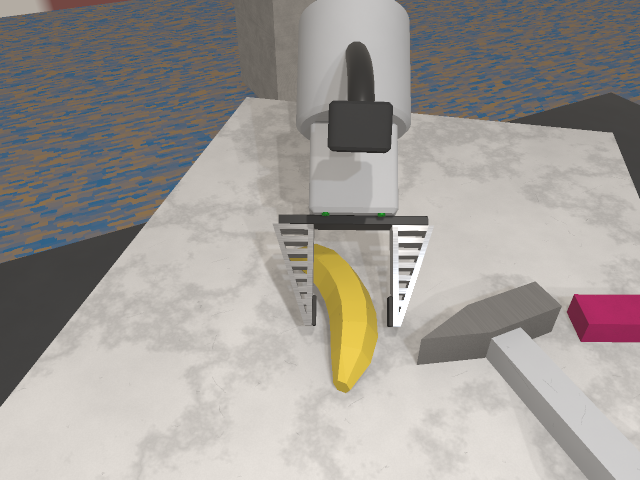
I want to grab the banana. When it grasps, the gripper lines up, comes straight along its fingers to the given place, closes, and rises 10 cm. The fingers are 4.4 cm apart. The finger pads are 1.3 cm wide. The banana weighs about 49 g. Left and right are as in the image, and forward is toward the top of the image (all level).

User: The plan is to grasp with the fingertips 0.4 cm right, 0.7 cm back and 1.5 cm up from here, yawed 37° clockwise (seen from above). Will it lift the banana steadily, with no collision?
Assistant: No
